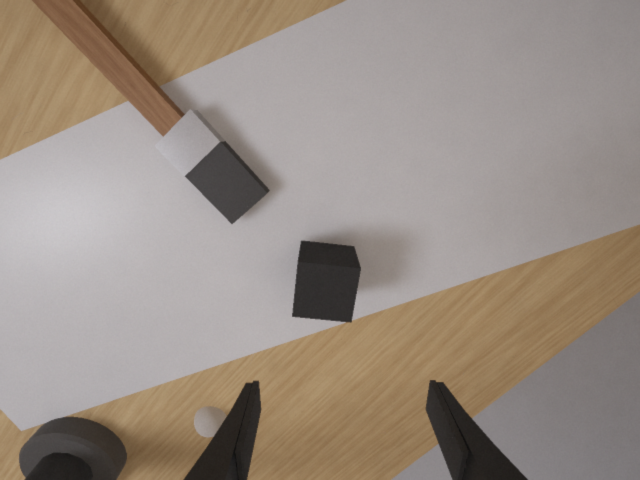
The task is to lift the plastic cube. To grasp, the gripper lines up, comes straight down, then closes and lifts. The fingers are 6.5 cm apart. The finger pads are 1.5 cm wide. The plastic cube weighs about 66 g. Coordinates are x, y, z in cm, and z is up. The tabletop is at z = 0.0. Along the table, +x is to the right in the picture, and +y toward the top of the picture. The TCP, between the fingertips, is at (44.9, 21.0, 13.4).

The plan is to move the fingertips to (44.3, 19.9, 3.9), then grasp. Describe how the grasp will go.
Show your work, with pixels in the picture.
Open fingertips: (277, 297) and (371, 297)
Their height above the table: 3.9 cm
Way in: clear.
The fingers overlap it by 0.3 cm from their tips.
Width at the pads: 4.3 cm
Once gripped, the pads press on it about 5° from head-on.
Weight: about 66 g
Center of mass: (324, 279), 0.5 cm horizontally from the middle of where it's gripped
The pads can hold that.
Answer: It's held firmly, and lifts cleanly.
